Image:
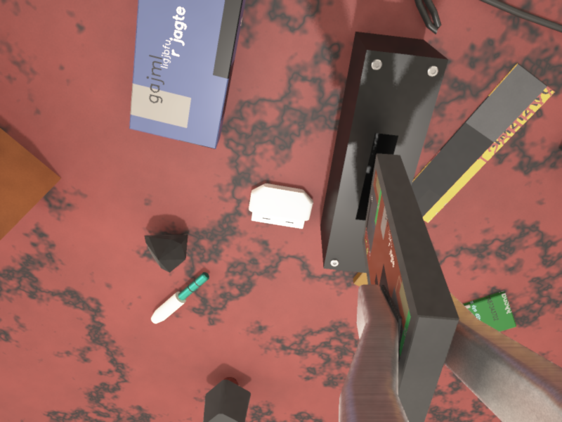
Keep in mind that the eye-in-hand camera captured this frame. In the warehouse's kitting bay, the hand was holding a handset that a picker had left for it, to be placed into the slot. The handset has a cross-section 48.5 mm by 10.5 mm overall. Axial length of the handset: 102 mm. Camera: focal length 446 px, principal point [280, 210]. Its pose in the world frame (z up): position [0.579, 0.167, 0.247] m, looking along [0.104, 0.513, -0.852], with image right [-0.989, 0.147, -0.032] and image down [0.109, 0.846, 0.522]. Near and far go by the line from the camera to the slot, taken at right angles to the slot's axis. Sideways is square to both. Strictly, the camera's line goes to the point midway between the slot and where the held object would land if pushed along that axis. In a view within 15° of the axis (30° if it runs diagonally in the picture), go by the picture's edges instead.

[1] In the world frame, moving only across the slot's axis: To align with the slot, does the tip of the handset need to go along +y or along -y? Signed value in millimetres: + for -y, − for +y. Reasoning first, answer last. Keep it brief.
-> Move right ≈ 1.1 mm, along [-0.97, -0.22, 0.00]
Move to the far side ≈ -2.2 mm, along [-0.22, 0.97, 0.00]
y: 1.1 × -0.22 + -2.2 × 0.97 = -2.4 mm
Answer: 2.4
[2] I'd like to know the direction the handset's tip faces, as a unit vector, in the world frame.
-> [-0.05, 0.01, -1.00]
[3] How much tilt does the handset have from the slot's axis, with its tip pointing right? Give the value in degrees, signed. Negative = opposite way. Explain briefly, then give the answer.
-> Tip at [379, 200]
50 mm back along its center line: [394, 265]
If it were straight, that would be at [400, 266]
The difference has a component of 5.6 px left
At about 2.68 px/mm, that's 5.6 / 2.68 = 2.1 mm
Its rear end leans asin(2.1 / 50) = 2° that way, so its tip points right
Answer: 2
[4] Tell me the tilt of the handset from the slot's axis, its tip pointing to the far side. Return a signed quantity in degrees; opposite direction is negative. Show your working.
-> If it were straight, the handset would be seen about 32° from end-on
It's seen about 31° from end-on
Its rear end leans 32 - 31 = 1° to the near side, so its tip points to the far side
Answer: 1
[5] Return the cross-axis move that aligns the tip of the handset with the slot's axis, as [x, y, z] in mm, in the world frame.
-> [-0.5, -2.4, 0.0]
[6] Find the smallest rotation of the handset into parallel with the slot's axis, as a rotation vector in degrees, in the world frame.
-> [-1, -3, 0]
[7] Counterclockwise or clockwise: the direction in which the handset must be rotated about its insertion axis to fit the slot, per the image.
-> clockwise
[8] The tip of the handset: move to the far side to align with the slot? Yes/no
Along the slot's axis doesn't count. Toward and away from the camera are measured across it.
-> No
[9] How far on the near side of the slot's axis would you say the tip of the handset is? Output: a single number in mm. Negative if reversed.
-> -2.2
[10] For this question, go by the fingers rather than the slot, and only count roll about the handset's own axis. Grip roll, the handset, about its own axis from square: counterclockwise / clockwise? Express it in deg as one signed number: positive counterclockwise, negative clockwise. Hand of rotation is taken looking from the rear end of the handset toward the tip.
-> -2
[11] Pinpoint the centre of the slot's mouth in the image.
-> [375, 179]
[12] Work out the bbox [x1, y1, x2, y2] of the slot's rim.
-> [355, 132, 398, 221]
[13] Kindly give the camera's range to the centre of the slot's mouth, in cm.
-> 23.2 cm
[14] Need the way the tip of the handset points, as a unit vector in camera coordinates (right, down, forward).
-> [0.08, -0.52, 0.85]
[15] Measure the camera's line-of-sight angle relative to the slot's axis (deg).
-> 29°
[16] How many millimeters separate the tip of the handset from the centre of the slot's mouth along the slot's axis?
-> 16.7 mm
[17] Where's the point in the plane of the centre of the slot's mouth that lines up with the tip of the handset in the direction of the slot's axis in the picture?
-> [374, 184]
